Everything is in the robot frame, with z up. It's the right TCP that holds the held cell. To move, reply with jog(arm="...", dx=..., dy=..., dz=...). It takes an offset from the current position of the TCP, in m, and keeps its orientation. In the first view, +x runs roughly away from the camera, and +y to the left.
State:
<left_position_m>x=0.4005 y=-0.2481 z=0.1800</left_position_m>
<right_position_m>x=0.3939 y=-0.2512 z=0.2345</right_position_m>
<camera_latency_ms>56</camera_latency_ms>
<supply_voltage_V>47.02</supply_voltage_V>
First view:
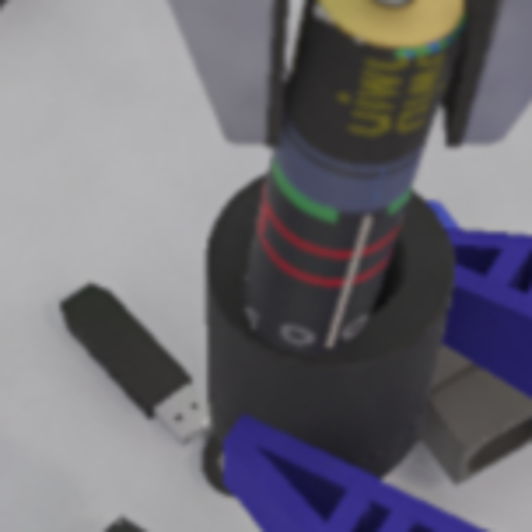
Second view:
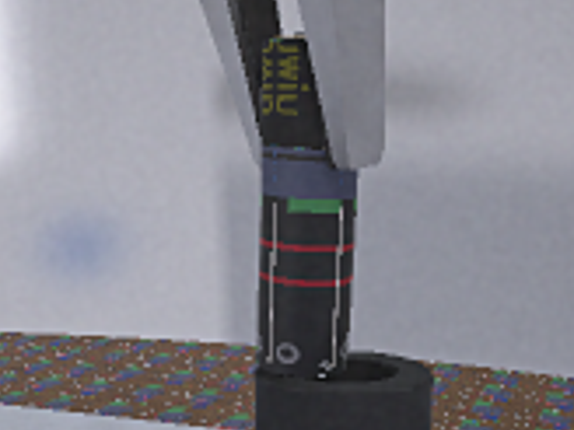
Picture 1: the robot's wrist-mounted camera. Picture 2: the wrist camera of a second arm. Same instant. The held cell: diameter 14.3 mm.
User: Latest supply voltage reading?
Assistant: 47.02 V
